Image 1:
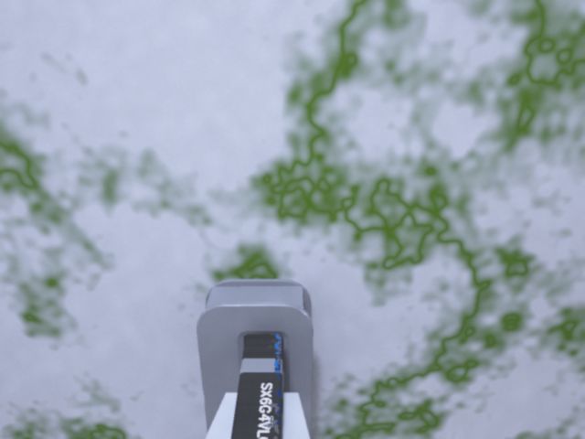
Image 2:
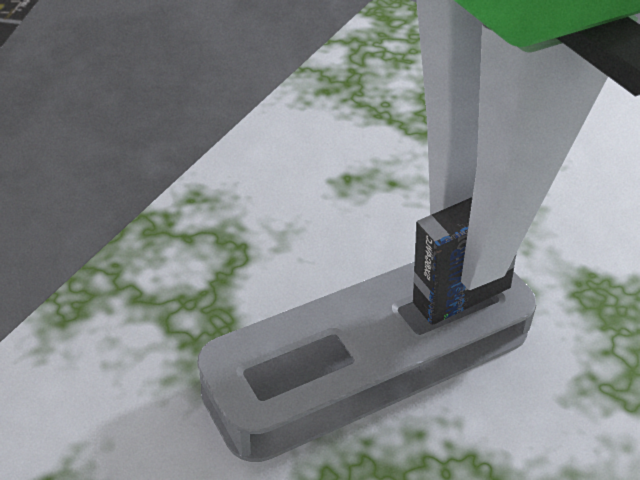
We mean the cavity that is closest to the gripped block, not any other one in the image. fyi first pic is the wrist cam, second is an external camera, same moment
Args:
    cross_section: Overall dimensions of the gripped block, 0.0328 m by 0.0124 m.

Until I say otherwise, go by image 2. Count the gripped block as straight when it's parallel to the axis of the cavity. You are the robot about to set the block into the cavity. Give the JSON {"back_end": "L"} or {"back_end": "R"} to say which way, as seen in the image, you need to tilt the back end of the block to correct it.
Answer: {"back_end": "R"}

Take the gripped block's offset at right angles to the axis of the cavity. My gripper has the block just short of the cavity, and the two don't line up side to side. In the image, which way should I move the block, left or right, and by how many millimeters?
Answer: Left, 3.8 mm

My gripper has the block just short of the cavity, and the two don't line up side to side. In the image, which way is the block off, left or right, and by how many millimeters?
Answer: Right, 3.8 mm

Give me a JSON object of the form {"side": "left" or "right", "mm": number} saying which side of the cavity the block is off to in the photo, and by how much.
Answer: {"side": "right", "mm": 3.8}

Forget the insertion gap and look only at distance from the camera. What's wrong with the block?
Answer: Too far from the camera.

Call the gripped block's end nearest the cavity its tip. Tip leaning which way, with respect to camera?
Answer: Away from the camera.
